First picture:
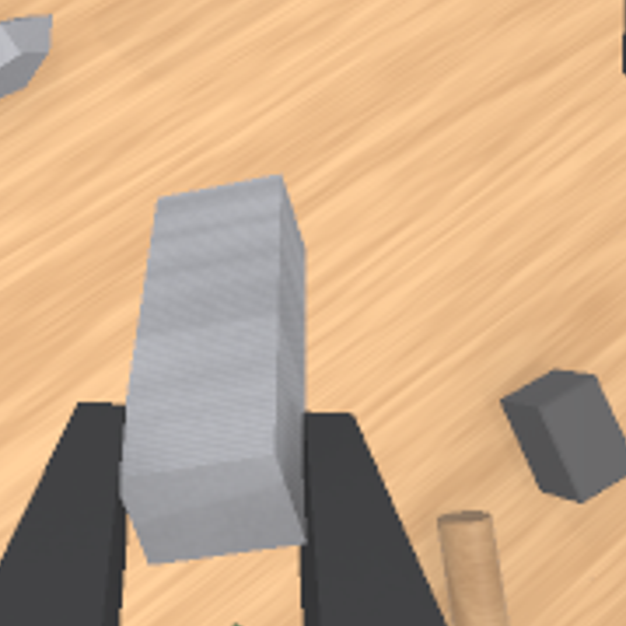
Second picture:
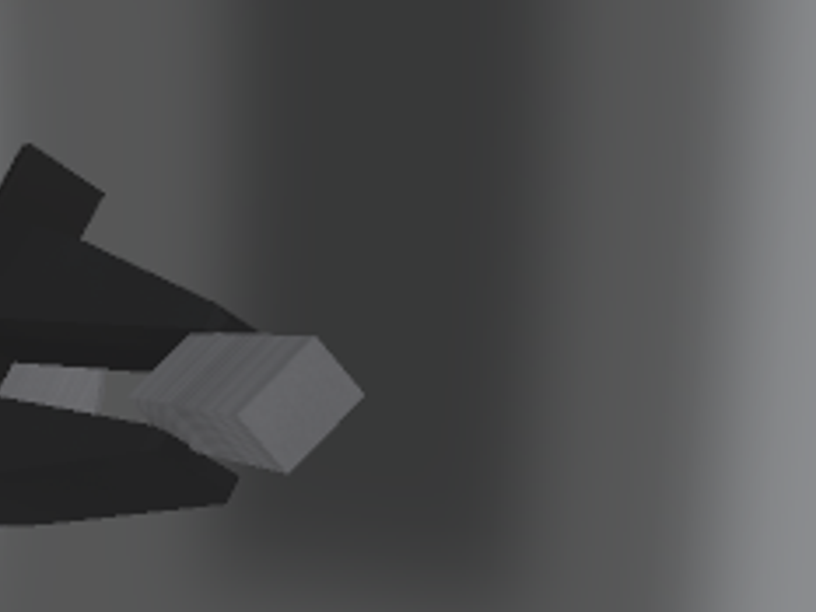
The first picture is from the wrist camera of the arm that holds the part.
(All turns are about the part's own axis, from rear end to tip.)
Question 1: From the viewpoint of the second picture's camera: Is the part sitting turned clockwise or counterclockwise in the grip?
clockwise
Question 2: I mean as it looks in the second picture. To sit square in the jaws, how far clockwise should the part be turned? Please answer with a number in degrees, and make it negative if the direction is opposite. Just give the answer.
-17
